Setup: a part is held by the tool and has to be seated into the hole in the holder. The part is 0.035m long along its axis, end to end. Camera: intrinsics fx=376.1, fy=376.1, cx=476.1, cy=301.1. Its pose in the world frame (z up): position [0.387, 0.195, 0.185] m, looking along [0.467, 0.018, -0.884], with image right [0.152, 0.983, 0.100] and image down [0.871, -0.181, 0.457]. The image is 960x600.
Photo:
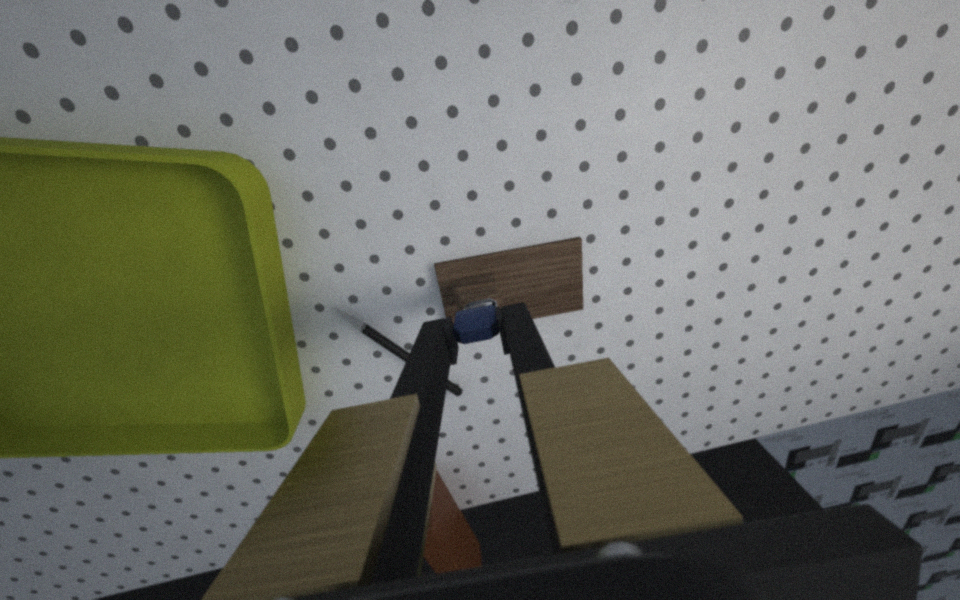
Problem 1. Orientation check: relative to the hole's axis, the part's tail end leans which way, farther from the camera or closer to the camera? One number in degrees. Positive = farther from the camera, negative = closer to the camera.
-13
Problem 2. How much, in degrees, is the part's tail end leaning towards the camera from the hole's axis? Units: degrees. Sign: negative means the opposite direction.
13
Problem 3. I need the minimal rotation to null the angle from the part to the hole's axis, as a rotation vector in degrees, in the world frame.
[-4, 13, 0]
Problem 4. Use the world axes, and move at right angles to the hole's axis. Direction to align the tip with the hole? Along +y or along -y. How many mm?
2.5 mm +y
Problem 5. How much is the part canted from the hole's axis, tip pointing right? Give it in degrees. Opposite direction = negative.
3
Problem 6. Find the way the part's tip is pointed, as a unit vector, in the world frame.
[0.22, 0.06, -0.97]
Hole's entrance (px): (480, 305)
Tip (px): (476, 309)
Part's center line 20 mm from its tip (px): (476, 323)
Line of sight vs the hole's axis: 29°
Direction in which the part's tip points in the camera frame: [0.00, -0.26, 0.97]
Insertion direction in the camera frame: [-0.10, -0.46, 0.88]
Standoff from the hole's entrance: 3.0 mm
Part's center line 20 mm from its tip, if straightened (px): (480, 332)
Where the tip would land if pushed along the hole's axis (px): (475, 306)
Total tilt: 13°
